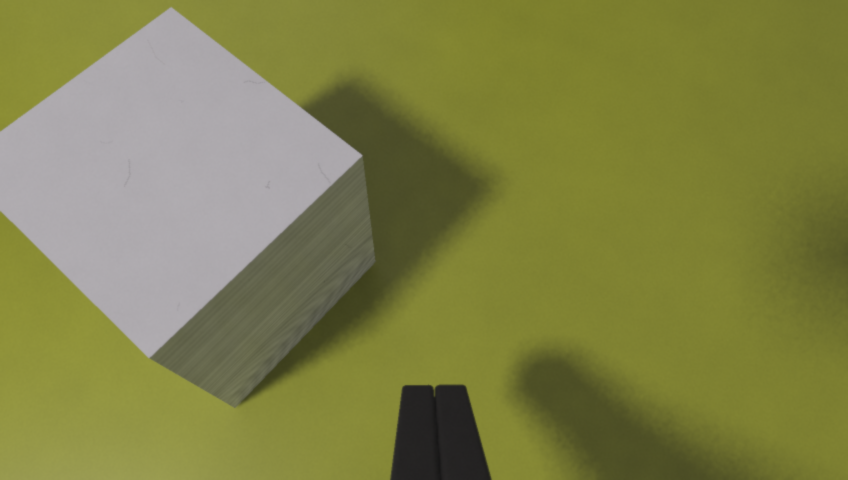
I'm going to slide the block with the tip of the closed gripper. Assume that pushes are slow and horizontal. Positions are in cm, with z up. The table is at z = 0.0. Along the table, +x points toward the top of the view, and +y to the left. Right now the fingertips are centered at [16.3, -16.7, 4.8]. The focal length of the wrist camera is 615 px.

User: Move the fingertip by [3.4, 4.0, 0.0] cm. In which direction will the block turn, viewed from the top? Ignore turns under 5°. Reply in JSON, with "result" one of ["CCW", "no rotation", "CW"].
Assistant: {"result": "no rotation"}

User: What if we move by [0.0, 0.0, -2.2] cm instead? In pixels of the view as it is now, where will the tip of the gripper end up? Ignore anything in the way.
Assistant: [429, 424]

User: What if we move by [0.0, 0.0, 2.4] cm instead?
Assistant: [442, 389]

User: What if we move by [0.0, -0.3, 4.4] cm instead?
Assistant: [470, 363]
